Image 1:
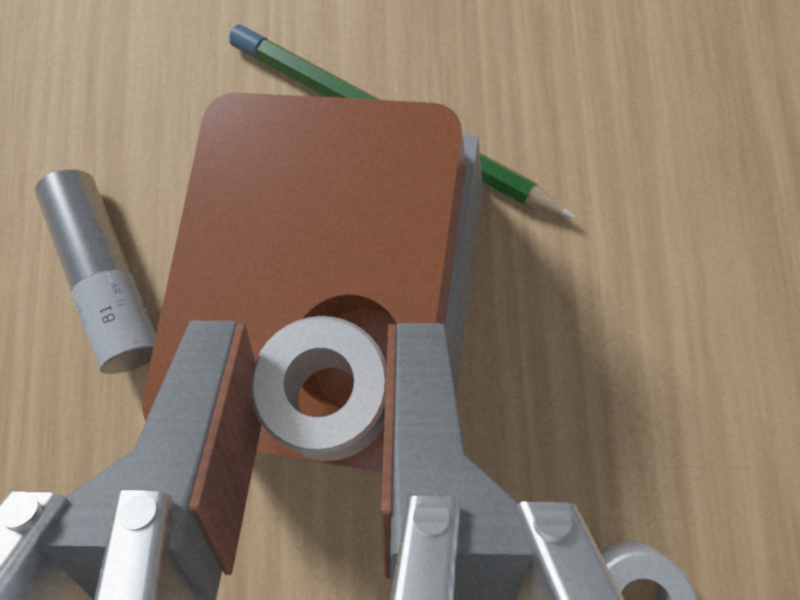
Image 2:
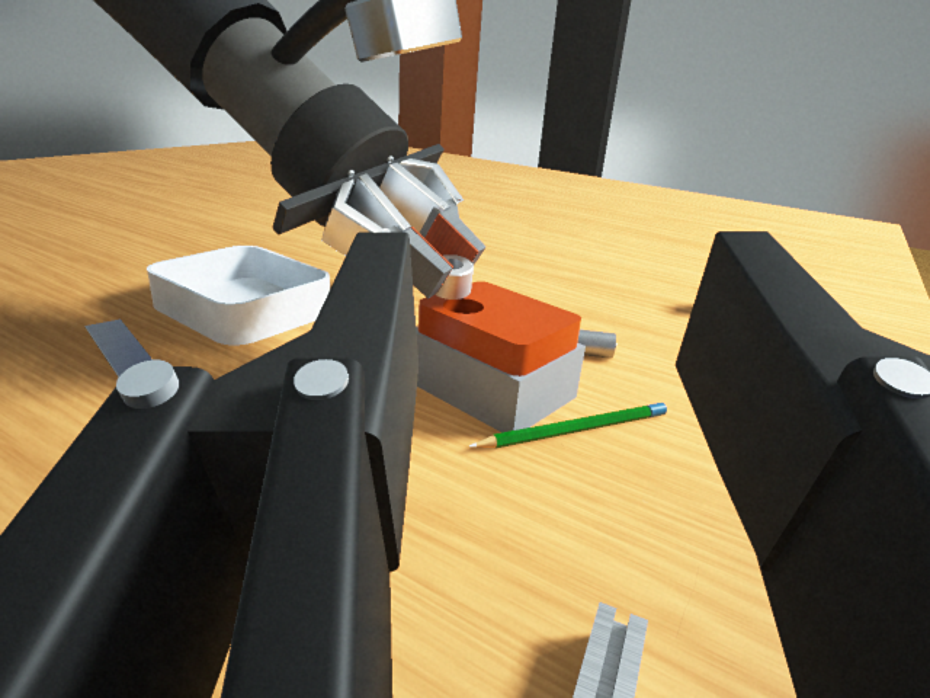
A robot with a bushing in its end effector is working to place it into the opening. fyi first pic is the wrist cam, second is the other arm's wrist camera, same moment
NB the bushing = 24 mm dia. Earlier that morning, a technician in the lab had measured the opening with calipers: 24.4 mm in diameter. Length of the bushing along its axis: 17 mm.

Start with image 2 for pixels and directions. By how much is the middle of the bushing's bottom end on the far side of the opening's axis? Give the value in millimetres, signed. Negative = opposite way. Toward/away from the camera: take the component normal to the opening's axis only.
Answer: 6.6

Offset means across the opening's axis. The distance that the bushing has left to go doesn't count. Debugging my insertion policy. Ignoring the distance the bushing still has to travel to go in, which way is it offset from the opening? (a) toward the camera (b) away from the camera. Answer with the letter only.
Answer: b

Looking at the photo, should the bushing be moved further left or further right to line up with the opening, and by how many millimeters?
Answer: Further right, 8.1 mm

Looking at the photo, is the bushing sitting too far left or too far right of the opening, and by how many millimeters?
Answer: Too far left, 8.1 mm

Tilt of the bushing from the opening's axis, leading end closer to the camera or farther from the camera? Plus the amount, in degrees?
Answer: Farther, 11 degrees

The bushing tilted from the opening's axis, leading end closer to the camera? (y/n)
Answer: No

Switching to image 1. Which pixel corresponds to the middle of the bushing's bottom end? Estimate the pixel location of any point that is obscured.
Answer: (329, 398)

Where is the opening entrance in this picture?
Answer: (346, 350)

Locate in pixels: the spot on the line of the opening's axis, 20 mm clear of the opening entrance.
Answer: (319, 336)

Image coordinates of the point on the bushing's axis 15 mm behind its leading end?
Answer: (320, 383)

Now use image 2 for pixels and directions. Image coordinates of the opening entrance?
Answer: (463, 305)

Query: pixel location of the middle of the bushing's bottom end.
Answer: (450, 288)

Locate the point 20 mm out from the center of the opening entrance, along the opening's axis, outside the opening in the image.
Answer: (465, 273)

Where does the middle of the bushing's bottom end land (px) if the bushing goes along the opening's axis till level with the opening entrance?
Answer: (450, 300)

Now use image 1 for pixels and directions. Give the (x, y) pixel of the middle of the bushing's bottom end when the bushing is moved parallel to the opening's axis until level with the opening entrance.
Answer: (339, 400)
